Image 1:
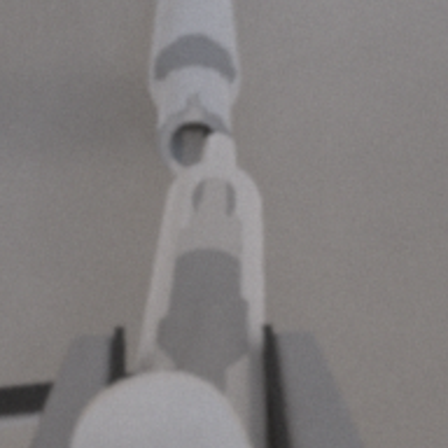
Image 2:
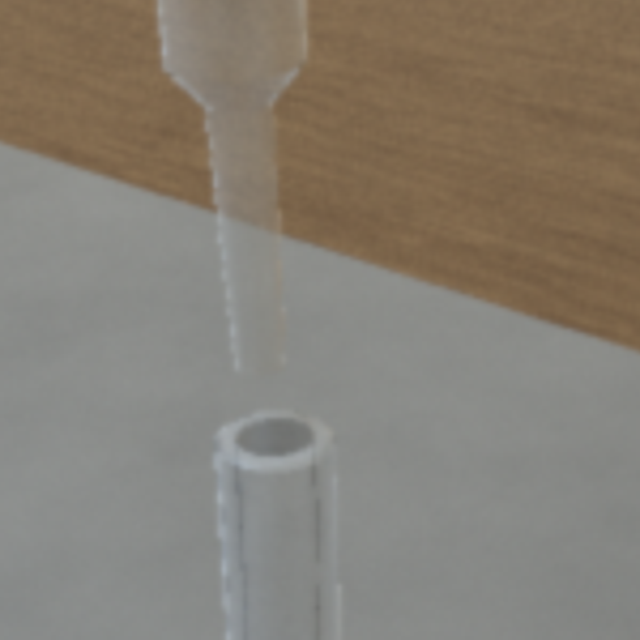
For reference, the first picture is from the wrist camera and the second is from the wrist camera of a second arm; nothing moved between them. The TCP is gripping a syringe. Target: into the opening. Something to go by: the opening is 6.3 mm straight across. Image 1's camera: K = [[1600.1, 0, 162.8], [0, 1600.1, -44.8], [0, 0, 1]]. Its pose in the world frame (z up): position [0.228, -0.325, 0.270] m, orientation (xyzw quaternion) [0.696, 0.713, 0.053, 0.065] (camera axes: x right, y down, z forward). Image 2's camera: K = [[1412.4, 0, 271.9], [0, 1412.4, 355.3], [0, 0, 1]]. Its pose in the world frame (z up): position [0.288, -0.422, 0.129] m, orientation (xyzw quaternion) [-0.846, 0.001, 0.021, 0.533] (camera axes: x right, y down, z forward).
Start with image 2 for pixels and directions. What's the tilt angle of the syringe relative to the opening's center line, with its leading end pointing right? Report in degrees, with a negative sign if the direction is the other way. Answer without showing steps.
1.8
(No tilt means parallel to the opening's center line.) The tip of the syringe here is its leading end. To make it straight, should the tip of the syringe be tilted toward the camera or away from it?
The tip should be tilted 2.0° toward the camera.
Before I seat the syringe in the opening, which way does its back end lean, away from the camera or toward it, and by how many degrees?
Toward the camera, by 2.0 degrees.
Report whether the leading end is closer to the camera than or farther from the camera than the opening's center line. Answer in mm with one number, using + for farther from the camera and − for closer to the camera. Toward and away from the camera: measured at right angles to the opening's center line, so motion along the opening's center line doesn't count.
3
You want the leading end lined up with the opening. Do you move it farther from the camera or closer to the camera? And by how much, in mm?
3 mm closer
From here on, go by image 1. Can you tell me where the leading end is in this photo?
(218, 148)
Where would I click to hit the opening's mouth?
(194, 145)
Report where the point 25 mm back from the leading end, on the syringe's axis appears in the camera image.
(213, 208)
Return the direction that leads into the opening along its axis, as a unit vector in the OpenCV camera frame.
[0.02, -0.17, 0.99]
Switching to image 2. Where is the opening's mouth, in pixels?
(274, 436)
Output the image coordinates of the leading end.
(260, 364)
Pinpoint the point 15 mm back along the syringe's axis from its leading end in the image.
(245, 186)
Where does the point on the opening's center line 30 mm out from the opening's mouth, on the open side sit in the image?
(259, 58)
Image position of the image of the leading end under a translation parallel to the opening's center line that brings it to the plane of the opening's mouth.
(262, 419)
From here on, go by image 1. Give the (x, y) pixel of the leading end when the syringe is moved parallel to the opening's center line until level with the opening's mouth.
(218, 137)
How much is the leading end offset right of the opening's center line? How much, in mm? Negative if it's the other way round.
3
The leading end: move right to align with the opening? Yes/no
No
